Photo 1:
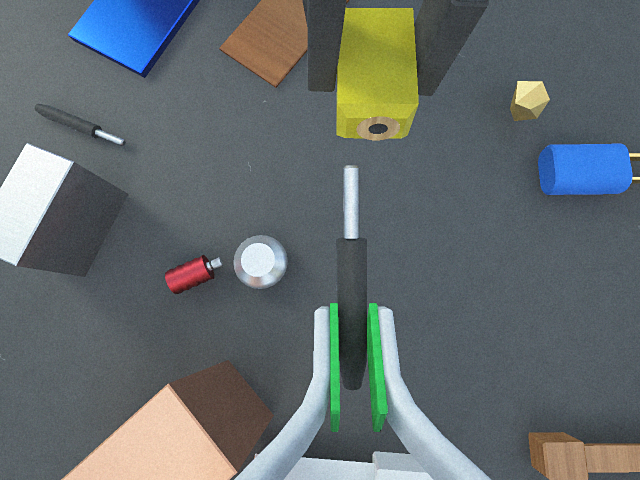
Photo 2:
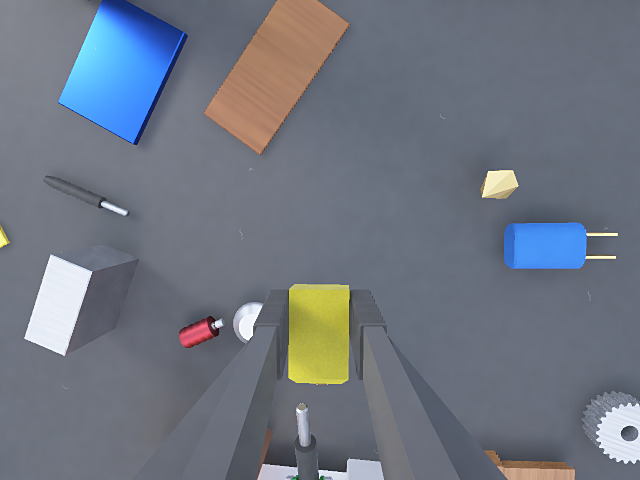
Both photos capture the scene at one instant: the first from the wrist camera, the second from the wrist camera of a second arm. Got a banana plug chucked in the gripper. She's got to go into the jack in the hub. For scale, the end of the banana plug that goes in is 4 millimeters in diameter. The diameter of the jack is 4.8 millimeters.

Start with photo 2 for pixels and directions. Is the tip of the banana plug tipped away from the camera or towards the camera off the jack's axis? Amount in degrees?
Towards, 27°
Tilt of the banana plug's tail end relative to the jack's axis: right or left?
Right
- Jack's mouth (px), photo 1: (378, 128)
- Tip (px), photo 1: (351, 165)
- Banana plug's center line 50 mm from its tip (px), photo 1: (352, 359)
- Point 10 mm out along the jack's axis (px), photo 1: (378, 166)
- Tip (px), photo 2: (301, 406)
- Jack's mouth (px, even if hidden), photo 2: (322, 378)
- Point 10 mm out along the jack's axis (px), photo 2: (321, 408)
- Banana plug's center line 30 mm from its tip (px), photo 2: (307, 464)
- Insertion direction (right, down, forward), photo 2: [0.01, -1.00, -0.01]
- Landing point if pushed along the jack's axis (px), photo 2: (302, 377)
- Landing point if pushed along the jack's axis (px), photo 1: (351, 129)
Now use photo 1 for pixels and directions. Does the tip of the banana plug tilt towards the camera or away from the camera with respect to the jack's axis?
Towards
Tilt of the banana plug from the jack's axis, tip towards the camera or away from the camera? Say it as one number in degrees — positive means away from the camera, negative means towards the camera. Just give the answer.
-27
